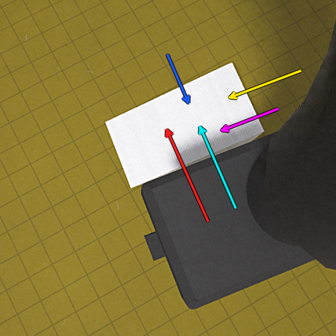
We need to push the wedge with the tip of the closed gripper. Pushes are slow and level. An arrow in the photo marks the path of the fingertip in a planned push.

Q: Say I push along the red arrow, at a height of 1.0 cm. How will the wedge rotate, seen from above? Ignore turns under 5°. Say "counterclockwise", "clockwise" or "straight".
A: clockwise

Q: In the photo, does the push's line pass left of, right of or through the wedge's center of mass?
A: Left of it

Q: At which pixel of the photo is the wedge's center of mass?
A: [195, 122]

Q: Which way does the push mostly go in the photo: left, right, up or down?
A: up

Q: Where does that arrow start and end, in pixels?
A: From [207, 220] to [166, 129]
